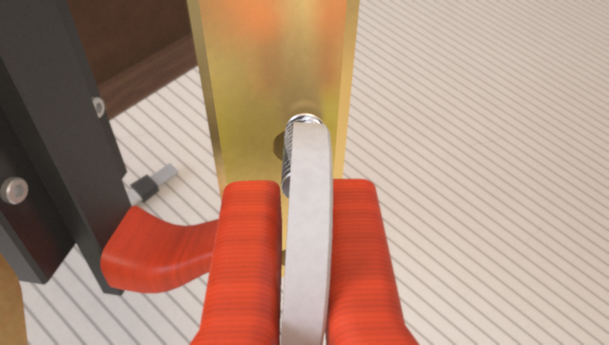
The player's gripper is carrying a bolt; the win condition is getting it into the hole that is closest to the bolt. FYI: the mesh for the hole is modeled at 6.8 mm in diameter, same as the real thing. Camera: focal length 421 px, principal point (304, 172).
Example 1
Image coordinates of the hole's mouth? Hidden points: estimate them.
(294, 147)
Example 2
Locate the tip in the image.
(305, 129)
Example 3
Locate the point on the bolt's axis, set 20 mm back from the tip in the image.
(303, 235)
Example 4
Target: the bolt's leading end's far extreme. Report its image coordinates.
(305, 144)
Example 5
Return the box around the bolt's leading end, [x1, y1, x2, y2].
[285, 112, 325, 144]
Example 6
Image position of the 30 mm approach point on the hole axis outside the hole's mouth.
(295, 329)
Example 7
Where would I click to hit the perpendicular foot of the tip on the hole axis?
(294, 151)
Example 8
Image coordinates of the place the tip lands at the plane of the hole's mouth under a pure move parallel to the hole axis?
(305, 124)
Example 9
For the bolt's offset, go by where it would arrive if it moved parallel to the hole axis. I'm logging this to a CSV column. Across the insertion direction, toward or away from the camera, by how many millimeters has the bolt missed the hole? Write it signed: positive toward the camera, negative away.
4
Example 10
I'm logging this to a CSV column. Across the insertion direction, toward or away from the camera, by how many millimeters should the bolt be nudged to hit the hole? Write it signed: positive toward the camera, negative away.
-4
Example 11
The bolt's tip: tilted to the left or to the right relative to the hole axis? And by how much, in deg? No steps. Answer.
2° right
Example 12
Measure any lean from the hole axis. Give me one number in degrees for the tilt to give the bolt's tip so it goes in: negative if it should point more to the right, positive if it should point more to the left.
+2°
